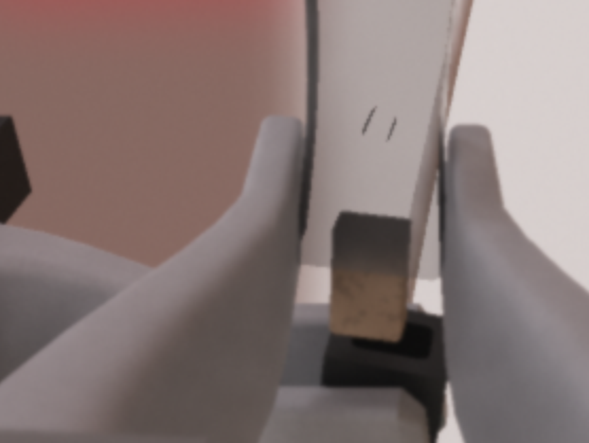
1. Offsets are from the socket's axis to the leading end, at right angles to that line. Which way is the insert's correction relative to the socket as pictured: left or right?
Right
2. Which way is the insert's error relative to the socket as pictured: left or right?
Left
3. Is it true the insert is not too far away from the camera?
Yes
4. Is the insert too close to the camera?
Yes.
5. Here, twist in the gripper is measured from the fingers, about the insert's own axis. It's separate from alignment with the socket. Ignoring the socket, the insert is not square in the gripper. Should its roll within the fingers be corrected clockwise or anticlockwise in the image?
Anticlockwise
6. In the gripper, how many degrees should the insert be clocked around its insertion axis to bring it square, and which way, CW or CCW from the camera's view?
9° CCW
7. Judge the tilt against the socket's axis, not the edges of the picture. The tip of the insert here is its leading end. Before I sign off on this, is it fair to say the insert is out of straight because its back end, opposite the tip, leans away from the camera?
Yes
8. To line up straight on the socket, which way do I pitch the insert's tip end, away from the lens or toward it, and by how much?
Away from the lens, 5°
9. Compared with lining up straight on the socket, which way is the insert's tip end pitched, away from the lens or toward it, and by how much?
Toward the lens, 5°
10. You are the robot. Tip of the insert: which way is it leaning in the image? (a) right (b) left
a
